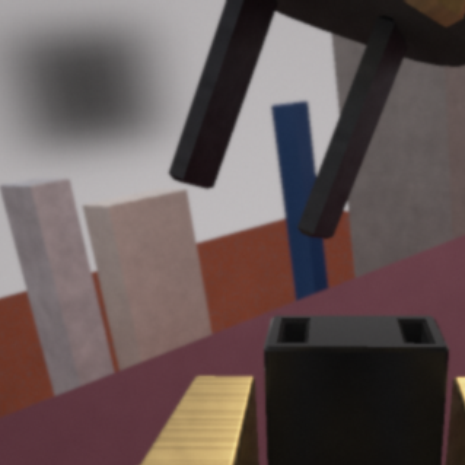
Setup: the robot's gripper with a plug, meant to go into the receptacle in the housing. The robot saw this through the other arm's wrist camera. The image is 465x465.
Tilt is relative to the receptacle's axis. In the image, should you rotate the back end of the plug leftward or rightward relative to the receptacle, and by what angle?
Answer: Leftward, 22°

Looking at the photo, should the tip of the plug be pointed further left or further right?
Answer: It should be pointed further right.

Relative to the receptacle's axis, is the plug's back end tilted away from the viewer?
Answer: Yes

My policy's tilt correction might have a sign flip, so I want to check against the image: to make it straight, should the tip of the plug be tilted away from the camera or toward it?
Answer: The tip should be tilted away from the camera.

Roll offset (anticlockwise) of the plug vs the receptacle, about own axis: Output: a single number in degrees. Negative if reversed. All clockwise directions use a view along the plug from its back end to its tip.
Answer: -18

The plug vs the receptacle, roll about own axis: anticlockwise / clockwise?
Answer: Clockwise

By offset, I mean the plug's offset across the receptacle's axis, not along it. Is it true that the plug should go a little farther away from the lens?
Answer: Yes

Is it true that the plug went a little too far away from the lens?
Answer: No

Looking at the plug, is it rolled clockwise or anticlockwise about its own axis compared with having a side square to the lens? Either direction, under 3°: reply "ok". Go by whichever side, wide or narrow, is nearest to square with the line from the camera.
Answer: Clockwise

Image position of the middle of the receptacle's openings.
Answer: [354, 330]

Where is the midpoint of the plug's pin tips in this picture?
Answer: [251, 209]

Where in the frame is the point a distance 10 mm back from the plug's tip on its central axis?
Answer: [291, 99]

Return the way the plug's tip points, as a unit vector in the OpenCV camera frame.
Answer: [-0.36, 0.91, 0.21]

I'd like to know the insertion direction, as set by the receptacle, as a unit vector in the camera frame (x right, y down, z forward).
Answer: [0.00, 0.94, 0.35]

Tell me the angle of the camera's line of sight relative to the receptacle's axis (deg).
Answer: 71

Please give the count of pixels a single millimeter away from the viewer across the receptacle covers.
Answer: 3.2

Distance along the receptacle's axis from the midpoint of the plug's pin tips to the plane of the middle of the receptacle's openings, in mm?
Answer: 13.7 mm

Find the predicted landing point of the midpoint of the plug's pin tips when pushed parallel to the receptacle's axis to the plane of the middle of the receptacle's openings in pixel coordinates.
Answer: [256, 353]

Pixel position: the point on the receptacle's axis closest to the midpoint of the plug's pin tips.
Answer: [356, 198]
